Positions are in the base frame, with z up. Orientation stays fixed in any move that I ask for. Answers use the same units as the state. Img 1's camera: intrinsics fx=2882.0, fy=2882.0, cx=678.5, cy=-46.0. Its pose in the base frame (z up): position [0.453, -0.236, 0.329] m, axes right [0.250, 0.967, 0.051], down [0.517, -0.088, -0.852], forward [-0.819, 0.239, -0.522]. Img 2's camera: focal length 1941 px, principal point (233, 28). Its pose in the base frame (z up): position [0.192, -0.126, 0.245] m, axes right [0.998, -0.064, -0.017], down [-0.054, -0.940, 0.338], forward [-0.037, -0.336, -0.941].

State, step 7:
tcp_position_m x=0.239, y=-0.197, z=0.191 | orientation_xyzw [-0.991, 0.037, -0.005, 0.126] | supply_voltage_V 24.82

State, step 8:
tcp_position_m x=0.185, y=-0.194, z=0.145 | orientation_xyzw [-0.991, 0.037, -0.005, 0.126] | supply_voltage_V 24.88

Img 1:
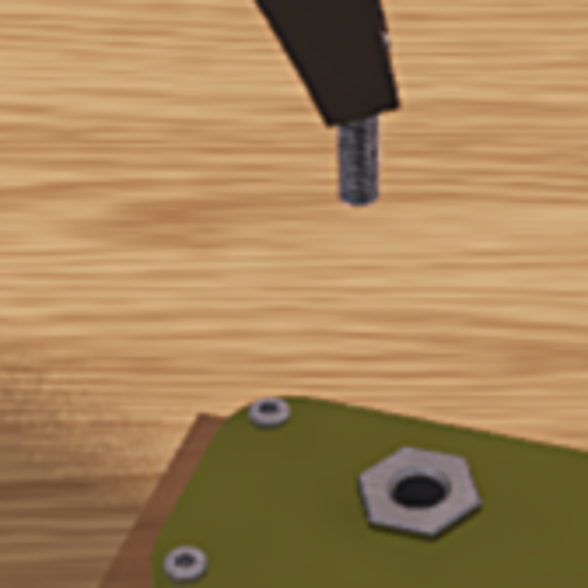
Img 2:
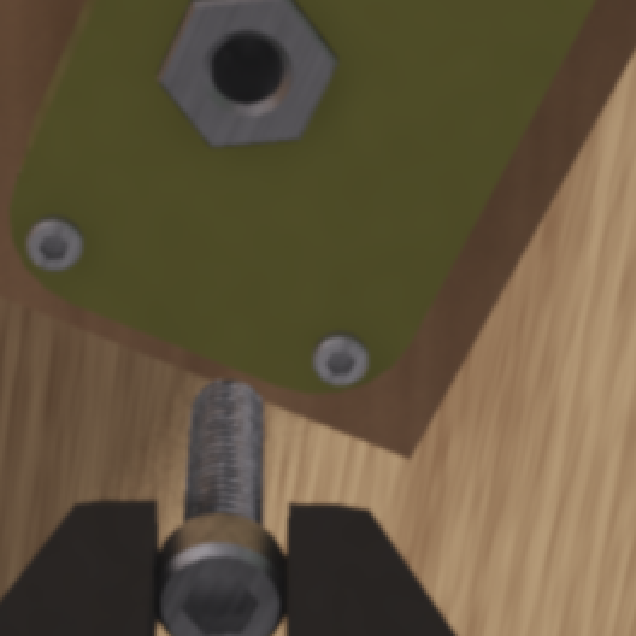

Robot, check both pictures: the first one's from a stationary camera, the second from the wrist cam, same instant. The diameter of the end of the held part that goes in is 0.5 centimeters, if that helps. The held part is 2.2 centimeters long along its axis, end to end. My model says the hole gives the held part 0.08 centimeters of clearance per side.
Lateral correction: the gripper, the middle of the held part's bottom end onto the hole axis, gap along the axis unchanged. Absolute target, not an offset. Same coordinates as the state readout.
x=0.186, y=-0.187, z=0.145
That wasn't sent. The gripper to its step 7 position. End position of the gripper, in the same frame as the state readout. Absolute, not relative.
x=0.239, y=-0.197, z=0.191
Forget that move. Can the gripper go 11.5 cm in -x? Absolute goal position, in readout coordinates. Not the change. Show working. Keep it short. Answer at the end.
Now at x=0.185, y=-0.194, z=0.145
Move by x=-0.115, y=0.000, z=0.000
x: 0.185 - 0.115 = 0.070
y: -0.194 + 0.000 = -0.194
z: 0.145 + 0.000 = 0.145
Answer: x=0.070, y=-0.194, z=0.145
